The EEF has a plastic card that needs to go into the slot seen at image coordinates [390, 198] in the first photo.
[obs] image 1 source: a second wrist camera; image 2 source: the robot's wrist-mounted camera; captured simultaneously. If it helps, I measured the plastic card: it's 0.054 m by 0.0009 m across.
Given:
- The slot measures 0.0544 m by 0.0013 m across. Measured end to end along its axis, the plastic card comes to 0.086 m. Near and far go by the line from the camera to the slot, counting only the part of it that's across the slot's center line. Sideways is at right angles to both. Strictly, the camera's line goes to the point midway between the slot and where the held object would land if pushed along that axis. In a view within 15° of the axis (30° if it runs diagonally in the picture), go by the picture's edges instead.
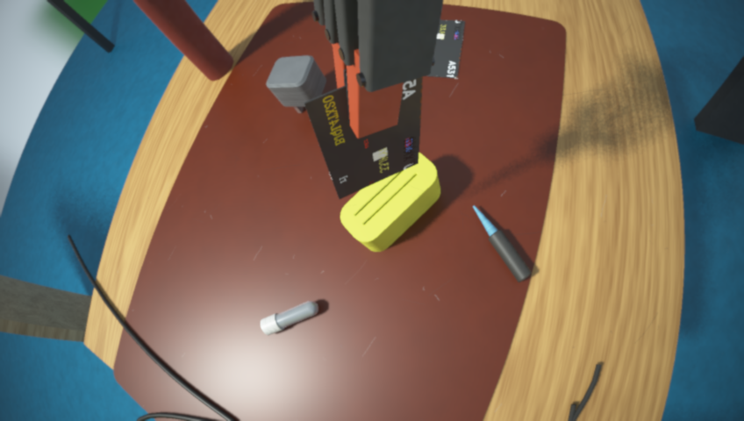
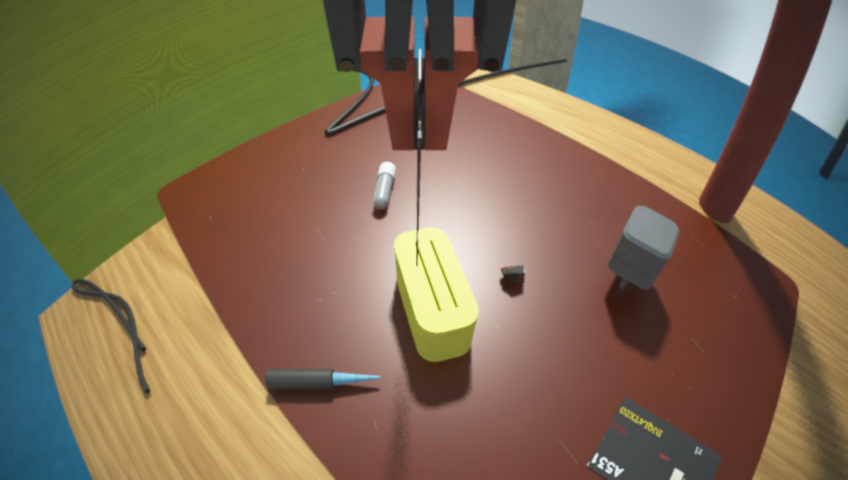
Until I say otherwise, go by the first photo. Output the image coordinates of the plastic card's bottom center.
[379, 180]

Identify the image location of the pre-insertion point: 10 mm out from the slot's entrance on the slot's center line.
[387, 193]

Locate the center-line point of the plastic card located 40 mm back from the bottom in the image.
[374, 142]

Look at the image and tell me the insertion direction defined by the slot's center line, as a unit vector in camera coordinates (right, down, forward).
[0.27, 0.31, 0.91]

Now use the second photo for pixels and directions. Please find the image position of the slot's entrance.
[427, 274]

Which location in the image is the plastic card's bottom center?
[417, 220]

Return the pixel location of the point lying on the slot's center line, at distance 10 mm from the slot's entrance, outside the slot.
[427, 264]

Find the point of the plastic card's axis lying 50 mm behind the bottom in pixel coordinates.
[418, 154]

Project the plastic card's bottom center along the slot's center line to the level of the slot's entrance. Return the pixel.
[417, 274]

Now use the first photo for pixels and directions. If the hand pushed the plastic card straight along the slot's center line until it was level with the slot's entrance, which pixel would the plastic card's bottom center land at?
[394, 204]

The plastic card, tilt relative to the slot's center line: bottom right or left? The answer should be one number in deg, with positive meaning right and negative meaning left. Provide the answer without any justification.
-12

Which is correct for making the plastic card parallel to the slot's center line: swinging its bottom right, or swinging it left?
Right

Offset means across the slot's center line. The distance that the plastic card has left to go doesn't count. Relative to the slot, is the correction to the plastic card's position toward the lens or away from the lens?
Away from the lens

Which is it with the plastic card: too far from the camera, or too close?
Too close to the camera, 5.9 mm.

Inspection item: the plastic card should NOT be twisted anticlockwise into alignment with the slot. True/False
False

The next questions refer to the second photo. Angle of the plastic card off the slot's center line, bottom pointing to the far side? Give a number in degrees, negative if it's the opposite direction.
12

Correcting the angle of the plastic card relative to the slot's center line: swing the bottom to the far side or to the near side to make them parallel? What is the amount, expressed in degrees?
Near side, 12 deg
